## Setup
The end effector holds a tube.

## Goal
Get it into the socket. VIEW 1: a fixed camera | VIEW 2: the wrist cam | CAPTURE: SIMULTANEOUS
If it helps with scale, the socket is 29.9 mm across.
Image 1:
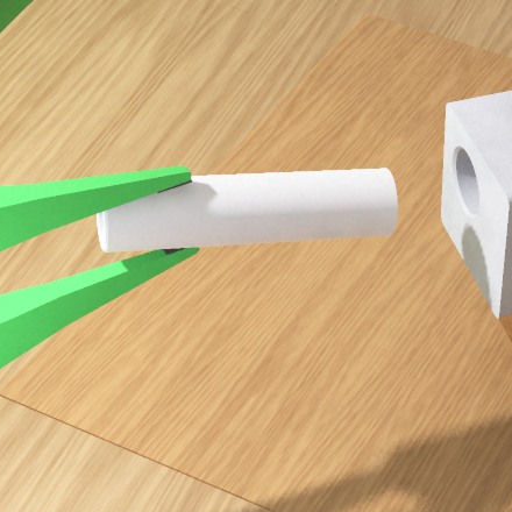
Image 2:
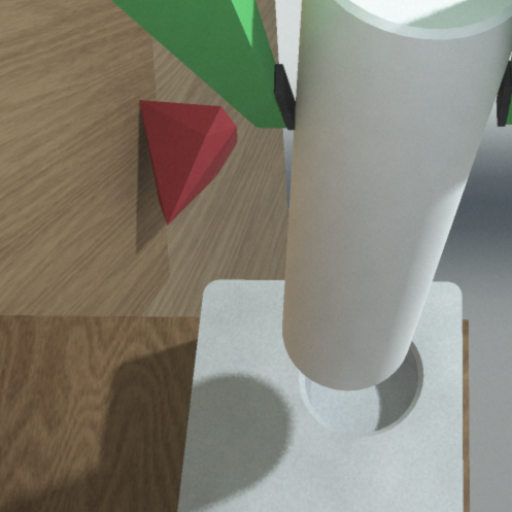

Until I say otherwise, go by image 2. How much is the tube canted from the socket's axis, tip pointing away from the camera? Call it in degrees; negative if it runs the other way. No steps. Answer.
-1
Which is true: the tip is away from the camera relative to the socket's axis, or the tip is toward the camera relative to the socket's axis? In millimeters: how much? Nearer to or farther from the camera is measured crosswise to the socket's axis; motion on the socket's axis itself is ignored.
0.8 mm toward
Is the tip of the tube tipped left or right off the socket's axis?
Left
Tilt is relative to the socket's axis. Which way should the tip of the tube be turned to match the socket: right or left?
Right
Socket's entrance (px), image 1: (465, 182)
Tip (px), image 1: (386, 202)
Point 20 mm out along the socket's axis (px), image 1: (423, 191)
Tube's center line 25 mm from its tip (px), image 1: (331, 204)
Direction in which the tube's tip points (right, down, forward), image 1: [0.93, -0.08, 0.36]
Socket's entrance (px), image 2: (361, 375)
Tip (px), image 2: (347, 329)
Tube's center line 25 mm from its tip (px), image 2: (356, 281)
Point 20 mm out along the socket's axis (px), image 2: (355, 350)
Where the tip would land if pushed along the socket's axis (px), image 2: (358, 378)
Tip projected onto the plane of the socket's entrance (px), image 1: (466, 185)
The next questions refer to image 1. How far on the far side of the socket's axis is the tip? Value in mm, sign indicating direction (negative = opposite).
-0.3
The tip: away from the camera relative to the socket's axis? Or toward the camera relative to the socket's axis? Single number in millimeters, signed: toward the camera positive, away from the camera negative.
0.3
